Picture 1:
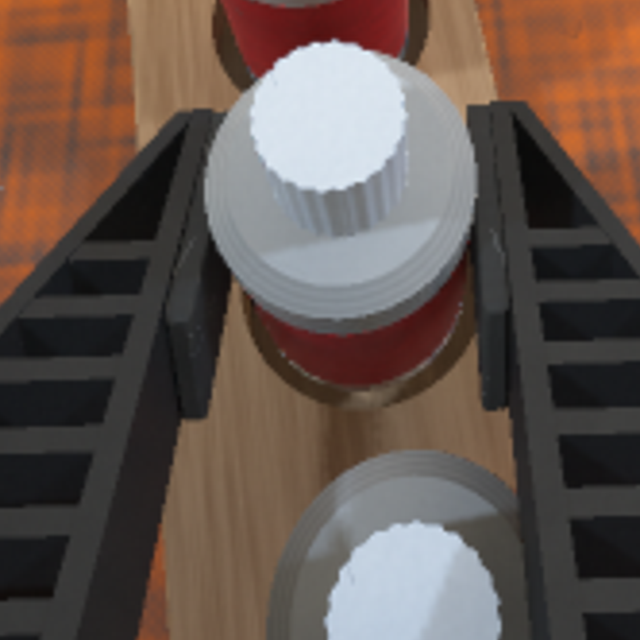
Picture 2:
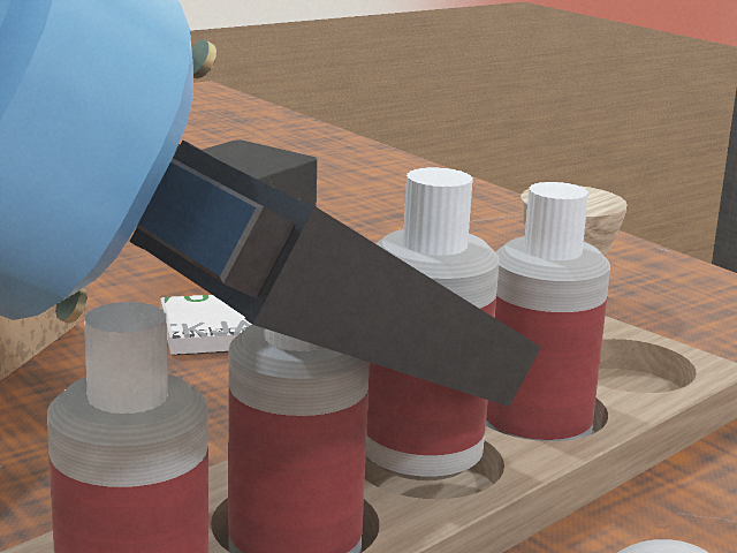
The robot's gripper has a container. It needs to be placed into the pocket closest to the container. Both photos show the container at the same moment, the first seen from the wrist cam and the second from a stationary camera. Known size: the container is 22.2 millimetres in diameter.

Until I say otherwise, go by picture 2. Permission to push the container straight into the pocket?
Yes. It's lined up and straight, so slide it straight in.
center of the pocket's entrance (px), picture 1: [364, 272]
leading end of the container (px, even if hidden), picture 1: [364, 284]
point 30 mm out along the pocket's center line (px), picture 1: [347, 193]
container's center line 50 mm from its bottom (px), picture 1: [331, 127]
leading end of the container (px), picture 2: [421, 455]
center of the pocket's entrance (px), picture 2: [427, 459]
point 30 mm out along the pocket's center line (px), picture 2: [437, 308]
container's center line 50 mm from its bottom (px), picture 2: [438, 192]
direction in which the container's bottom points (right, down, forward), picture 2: [-0.05, 0.93, 0.36]
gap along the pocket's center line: 1.4 mm
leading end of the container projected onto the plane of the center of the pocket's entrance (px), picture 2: [420, 462]
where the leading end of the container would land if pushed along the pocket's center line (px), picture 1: [364, 287]
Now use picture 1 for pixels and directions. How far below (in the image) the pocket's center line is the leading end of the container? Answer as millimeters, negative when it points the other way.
1.6
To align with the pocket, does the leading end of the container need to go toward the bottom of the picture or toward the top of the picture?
up
